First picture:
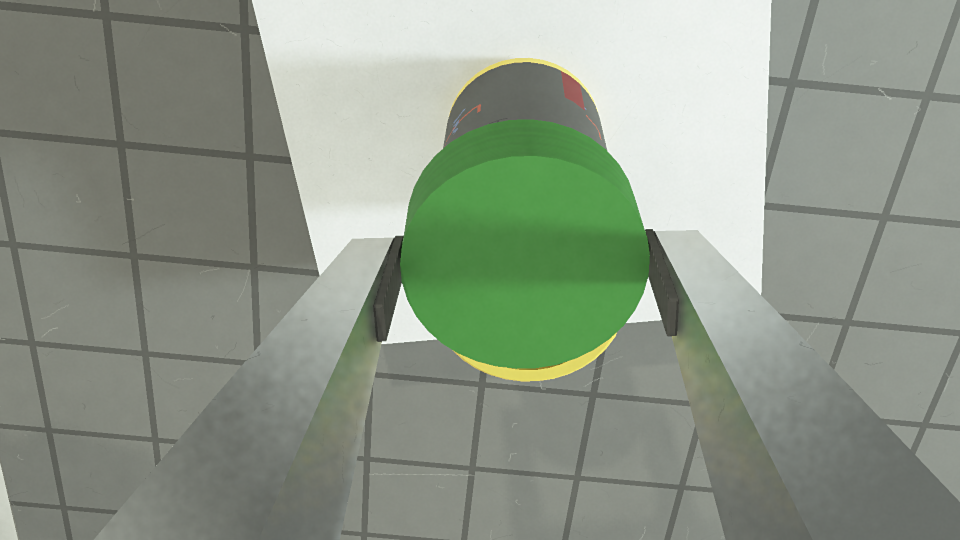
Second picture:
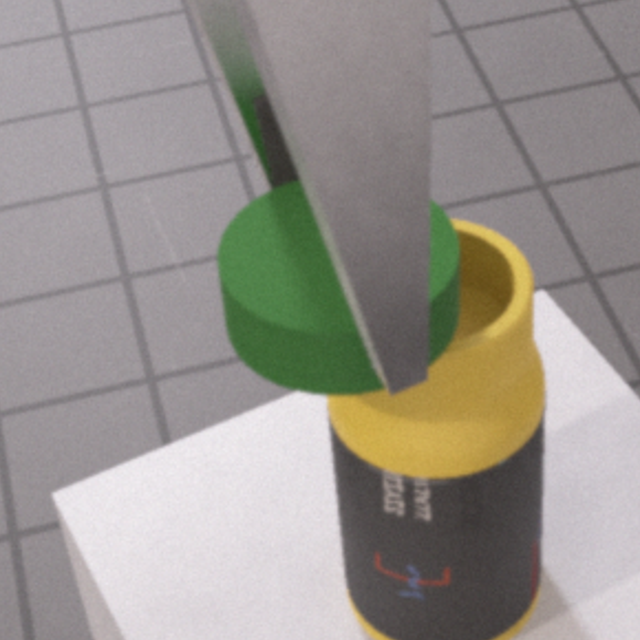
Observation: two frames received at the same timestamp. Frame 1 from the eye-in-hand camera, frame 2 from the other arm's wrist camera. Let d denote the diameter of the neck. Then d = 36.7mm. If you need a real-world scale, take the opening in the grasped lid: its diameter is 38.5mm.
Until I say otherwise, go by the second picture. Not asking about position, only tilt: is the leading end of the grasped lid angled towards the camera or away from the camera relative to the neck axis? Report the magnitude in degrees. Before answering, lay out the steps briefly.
If it were straight, the grasped lid would be seen about 45° from end-on
It's seen about 47° from end-on
Its back end leans 47 - 45 = 2° away from the camera, so its leading end points towards the camera
So: towards, 2°
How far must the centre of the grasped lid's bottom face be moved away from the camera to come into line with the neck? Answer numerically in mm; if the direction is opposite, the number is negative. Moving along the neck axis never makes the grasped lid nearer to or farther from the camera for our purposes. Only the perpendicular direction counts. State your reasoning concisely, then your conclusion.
The second picture: leading end at (342, 313), neck at (431, 283)
The first picture: leading end at (521, 226), neck at (528, 306)
Let g be the gap along the axis, d the offset away from the second picture's camera, and s the offset to the right in the second picture
s ≈ -16.0 mm
In the second picture it looks -4.7 mm out along the axis: 0.72 g + 0.69 d + 0.03 s = -4.7
In the first picture it looks -0.8 mm across the axis (right is positive): 0.93 d - 0.36 s = -0.8
Solving: g = 0.9 mm, d = -7.1 mm
So: 7.1
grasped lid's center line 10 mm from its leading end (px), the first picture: (523, 254)
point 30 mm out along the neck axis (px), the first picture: (531, 406)
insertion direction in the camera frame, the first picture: [0.03, -0.50, 0.86]
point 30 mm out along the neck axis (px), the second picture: (426, 153)
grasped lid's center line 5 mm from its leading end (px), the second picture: (341, 292)
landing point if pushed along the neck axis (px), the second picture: (343, 317)
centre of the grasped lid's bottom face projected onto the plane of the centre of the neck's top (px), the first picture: (521, 224)
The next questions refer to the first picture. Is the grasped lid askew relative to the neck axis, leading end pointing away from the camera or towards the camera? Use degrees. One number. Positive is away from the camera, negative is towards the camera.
-1
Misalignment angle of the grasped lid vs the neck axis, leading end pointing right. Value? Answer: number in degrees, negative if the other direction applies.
-1
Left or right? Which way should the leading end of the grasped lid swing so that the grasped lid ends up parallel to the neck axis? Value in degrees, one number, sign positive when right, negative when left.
1
